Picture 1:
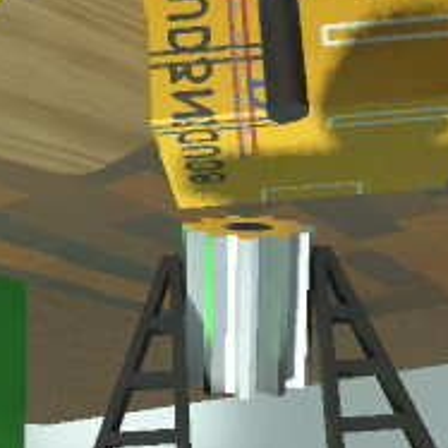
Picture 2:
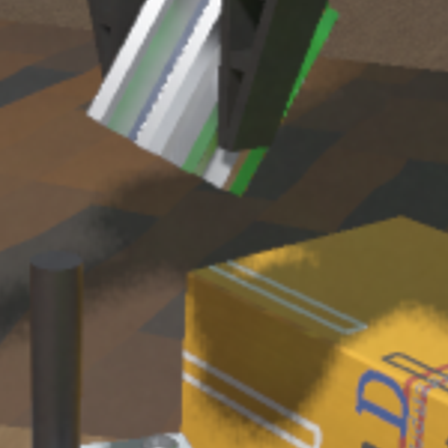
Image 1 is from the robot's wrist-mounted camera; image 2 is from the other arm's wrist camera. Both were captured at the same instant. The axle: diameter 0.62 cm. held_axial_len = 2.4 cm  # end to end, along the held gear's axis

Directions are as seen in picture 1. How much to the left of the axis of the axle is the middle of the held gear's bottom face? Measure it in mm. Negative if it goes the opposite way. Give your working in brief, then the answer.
Leading end at (248, 226), axle at (288, 113)
Gap along the axis ≈ 13.2 mm
Pushed straight on, it lands at (242, 147)
Its miss has a component of 48.0 px to the left
Scale that way ≈ 6.69 px/mm
Offset = 48.0 / 6.69 = 7.2 mm
Final answer: 7.2
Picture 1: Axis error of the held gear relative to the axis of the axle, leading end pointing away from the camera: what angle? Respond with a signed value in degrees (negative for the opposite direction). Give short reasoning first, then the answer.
If it were straight, the held gear would be seen about 71° from end-on
It's seen about 100° from end-on
Its rear end leans 100 - 71 = 29° further from the camera, so its leading end points nearer to the camera
Final answer: -29
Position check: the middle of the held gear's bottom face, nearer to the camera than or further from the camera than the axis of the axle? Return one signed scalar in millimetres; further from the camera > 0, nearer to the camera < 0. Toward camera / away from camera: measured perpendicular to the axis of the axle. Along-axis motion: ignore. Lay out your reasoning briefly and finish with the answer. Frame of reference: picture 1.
Picture 1: leading end at (248, 226), axle at (288, 113)
Picture 2: leading end at (164, 155), axle at (56, 260)
Let g be the gap along the axis, d the offset away from picture 1's camera, and s the offset to the right in picture 1
s ≈ -7.2 mm
In picture 1 it looks 16.2 mm out along the axis: 0.89 g + 0.45 d + 0.01 s = 16.2
In picture 2 it looks 12.4 mm across the axis (right is positive): 0.83 d - 0.56 s = 12.4
Solving: g = 13.2 mm, d = 10.1 mm
Final answer: 10.1
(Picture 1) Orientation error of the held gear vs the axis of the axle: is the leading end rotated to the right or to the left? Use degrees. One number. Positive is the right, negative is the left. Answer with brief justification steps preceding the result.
Leading end at (248, 226)
20 mm back along its center line: (245, 352)
If it were straight, that would be at (257, 357)
The difference has a component of 13.9 px to the left
At about 6.64 px/mm, that's 13.9 / 6.64 = 2.1 mm
Its rear end leans asin(2.1 / 20) = 6° that way, so its leading end points to the right
Final answer: 6
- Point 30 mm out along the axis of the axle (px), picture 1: (306, 316)
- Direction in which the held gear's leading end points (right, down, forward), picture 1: [0.02, -0.97, -0.23]
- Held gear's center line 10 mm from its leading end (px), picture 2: (205, 78)
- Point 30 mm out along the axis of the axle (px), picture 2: (57, 9)
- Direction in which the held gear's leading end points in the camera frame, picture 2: [-0.47, 0.88, 0.05]
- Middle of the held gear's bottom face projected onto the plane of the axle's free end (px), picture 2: (161, 261)
